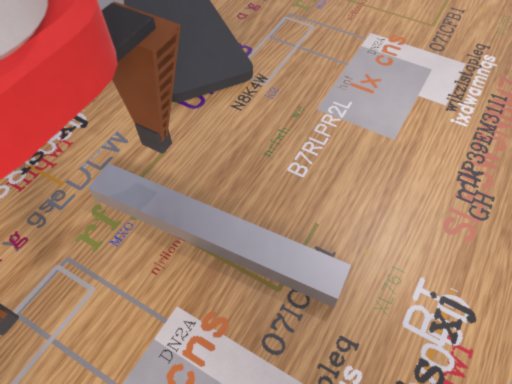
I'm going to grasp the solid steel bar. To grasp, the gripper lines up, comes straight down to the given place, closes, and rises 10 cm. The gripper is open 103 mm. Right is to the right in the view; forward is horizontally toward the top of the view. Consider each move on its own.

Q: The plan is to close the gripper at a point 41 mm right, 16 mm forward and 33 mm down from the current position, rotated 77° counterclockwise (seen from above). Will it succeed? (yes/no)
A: no

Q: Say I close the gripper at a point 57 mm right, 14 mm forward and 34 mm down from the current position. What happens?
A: It's held firmly, and lifts cleanly.

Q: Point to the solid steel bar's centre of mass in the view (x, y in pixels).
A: (212, 229)

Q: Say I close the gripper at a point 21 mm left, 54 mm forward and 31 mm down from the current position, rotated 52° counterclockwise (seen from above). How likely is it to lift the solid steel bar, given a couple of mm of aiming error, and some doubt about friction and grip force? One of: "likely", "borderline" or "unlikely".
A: unlikely

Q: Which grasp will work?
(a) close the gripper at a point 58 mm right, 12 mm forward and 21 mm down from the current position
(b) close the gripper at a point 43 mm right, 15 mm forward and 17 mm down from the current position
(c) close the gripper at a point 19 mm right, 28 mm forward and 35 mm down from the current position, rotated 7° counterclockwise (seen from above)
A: (c)

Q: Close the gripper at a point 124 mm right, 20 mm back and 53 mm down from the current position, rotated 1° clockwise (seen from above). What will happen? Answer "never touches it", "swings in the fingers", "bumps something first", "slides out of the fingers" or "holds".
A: bumps something first
